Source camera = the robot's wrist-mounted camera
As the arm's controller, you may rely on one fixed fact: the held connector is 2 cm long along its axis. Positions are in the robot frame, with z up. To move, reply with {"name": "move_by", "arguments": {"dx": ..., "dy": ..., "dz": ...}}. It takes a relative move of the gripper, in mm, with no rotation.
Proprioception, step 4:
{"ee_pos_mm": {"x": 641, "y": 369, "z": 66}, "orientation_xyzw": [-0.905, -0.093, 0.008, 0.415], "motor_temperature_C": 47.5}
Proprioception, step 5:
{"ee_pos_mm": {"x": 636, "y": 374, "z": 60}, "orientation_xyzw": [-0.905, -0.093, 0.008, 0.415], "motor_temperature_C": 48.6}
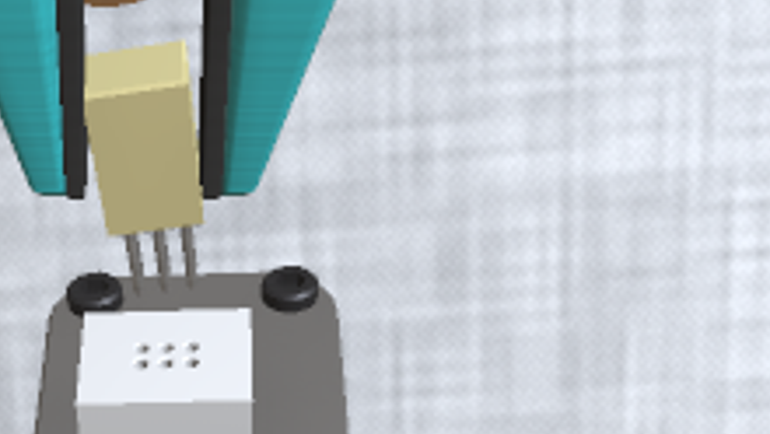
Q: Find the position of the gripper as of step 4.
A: {"x": 641, "y": 369, "z": 66}
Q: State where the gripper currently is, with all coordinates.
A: {"x": 636, "y": 374, "z": 60}
